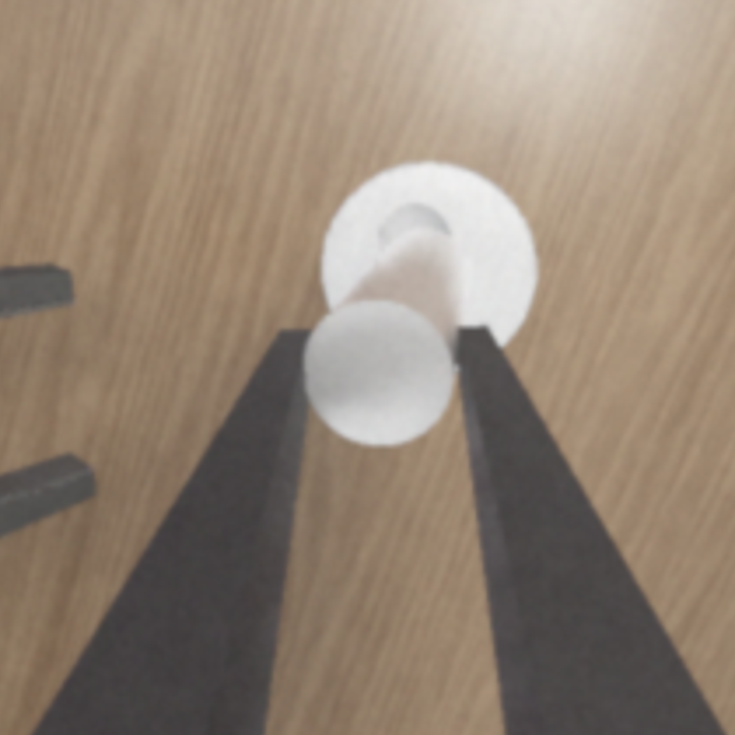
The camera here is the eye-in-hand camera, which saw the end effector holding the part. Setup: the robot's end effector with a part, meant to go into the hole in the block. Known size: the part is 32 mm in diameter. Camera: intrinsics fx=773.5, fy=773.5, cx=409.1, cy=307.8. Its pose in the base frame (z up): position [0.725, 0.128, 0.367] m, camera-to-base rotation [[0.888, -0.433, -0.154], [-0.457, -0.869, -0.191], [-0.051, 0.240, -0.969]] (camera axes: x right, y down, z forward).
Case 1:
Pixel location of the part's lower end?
(425,275)

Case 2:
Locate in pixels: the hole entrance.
(414,239)

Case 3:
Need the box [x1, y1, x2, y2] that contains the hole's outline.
[378, 202, 451, 275]

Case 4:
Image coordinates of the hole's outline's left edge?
(378,239)

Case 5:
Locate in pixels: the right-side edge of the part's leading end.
(471,276)

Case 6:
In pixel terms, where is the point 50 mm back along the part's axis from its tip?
(408,309)

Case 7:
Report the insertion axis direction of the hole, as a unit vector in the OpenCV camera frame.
[0.05, -0.24, 0.97]

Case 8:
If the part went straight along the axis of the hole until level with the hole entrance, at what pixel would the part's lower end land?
(430,240)

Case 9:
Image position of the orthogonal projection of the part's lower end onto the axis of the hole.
(404,274)

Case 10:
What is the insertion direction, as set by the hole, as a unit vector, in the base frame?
[0.00, 0.00, -1.00]

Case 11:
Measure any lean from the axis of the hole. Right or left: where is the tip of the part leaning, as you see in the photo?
right

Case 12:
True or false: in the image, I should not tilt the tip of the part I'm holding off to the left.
False

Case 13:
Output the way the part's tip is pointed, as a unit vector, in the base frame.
[0.05, -0.03, -1.00]

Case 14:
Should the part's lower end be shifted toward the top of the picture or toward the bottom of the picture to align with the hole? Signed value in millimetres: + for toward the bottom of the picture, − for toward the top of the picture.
-0.1

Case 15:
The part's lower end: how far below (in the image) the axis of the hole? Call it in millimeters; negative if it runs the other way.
0.1

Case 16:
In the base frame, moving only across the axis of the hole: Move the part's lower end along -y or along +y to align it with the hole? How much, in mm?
+y, 3.3 mm

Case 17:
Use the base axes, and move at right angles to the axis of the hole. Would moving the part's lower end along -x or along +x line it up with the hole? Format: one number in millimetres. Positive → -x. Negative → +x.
6.2

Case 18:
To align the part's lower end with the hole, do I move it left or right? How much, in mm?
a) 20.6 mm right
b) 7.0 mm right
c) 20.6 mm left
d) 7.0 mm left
d
